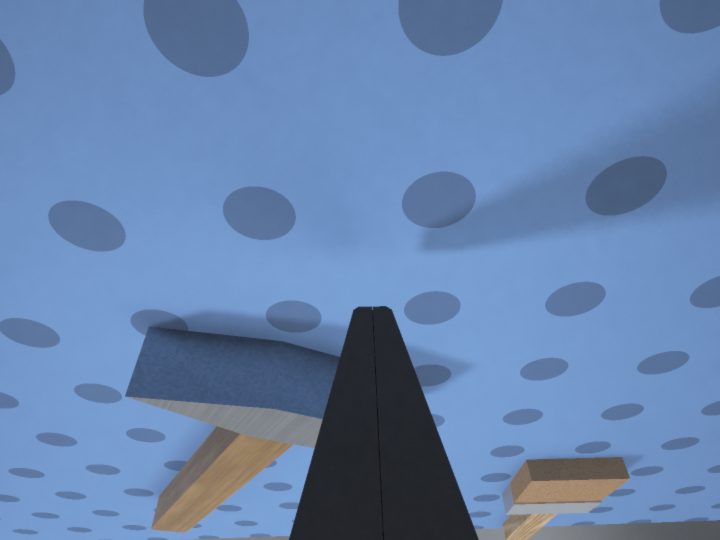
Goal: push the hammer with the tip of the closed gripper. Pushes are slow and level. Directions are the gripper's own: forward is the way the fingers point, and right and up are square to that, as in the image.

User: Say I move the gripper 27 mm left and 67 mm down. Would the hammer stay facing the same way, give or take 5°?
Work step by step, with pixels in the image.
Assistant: The push goes from (372, 313) to (298, 418).
In the image, it goes mostly down.
The center of mass is at (291, 409). Projected to the push's height, it's at (290, 425).
The push's line passes through the center of mass.
Pushing down, through the center of mass, slides it with almost no turn.
Answer: Yes
